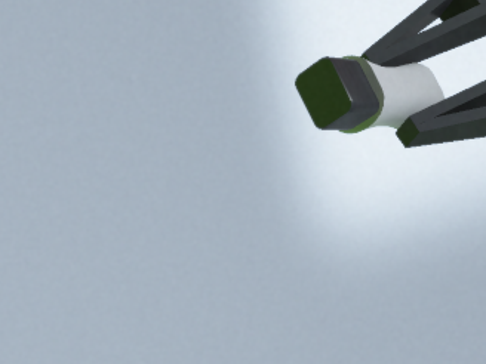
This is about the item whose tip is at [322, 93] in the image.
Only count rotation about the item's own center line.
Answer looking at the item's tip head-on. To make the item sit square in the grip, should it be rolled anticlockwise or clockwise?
anticlockwise

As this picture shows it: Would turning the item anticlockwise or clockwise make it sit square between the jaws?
anticlockwise

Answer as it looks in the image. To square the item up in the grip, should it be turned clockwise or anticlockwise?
anticlockwise

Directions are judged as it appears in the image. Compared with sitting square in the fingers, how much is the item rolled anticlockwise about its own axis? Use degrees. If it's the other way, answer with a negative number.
-7.1
